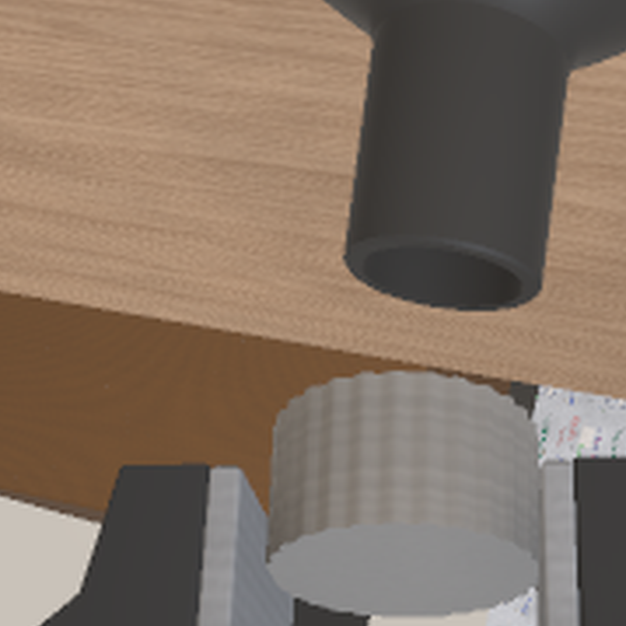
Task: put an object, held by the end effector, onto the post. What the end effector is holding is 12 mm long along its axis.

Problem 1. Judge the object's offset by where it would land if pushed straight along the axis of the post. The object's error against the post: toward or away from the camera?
Away
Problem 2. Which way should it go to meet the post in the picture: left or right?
Right
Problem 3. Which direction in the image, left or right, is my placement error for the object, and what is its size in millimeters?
Left, 1.2 mm
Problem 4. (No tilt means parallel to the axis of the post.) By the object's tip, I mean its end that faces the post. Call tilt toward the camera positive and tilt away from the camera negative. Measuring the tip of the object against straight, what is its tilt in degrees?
-17°
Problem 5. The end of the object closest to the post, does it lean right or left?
It leans left.
